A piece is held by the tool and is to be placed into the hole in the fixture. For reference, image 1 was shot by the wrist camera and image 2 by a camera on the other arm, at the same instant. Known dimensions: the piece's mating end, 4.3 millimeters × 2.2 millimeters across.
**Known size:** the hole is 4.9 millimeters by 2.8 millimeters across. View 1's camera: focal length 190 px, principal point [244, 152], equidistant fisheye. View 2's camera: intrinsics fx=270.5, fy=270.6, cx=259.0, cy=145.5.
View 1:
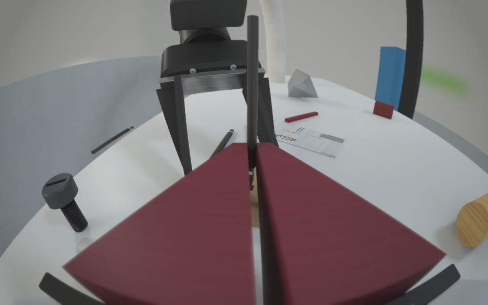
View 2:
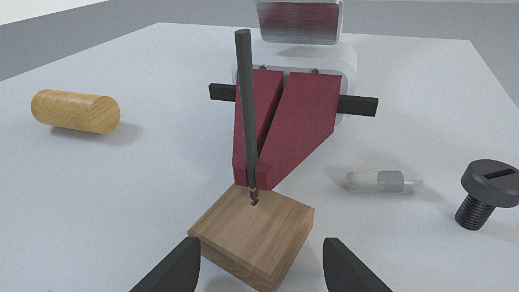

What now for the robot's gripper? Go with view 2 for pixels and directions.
It's lined up and straight, so guide it straight in.
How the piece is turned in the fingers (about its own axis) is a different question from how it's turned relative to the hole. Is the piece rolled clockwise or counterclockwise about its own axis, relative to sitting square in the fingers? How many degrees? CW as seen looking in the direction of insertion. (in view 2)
Unclear from this view: somewhere between 39.0° clockwise and 3.0° clockwise. A closer look or another angle would help.
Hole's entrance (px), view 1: [251, 187]
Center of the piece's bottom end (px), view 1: [250, 184]
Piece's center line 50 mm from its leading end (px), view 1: [252, 85]
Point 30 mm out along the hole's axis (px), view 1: [252, 134]
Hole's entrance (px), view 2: [254, 201]
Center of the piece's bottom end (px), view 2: [254, 198]
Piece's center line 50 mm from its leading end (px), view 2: [248, 110]
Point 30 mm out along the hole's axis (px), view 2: [251, 155]
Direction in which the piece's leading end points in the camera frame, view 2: [0.04, 0.80, 0.60]
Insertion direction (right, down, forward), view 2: [0.04, 0.80, 0.60]
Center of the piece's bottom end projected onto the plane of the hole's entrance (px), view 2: [255, 201]
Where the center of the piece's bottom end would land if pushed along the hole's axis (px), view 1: [250, 187]
